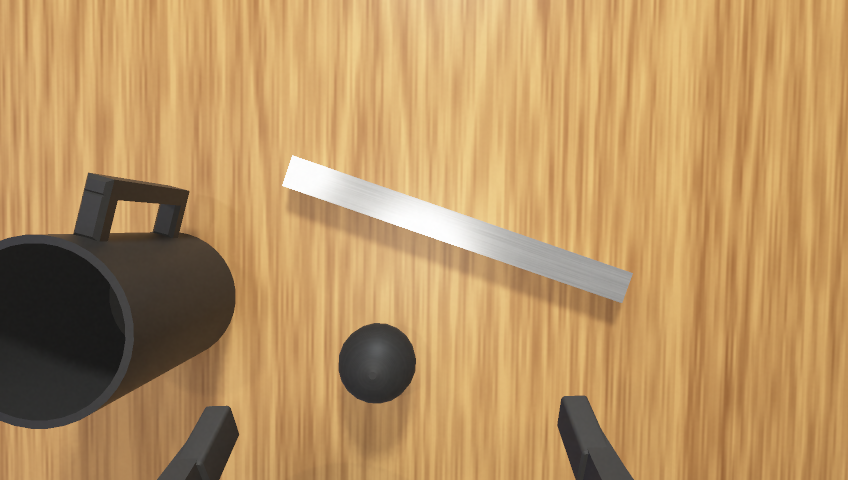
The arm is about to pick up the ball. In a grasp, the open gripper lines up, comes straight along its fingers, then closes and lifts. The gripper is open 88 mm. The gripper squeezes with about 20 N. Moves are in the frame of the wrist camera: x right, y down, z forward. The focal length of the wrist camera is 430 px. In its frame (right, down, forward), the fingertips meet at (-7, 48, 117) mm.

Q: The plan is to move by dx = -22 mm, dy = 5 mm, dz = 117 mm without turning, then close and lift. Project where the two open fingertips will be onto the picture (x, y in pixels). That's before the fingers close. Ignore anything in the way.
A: (288, 339) and (449, 334)

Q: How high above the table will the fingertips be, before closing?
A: 35 mm

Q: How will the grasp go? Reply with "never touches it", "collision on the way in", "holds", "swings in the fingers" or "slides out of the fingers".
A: slides out of the fingers

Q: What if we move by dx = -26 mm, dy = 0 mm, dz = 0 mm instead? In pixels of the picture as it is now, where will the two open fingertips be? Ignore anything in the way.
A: (139, 420) and (461, 410)

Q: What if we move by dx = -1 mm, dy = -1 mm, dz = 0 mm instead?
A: (231, 416) and (554, 406)

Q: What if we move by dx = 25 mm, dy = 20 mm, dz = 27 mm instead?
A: (344, 446) and (608, 439)

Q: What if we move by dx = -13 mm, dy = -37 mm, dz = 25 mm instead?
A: (229, 277) and (495, 269)
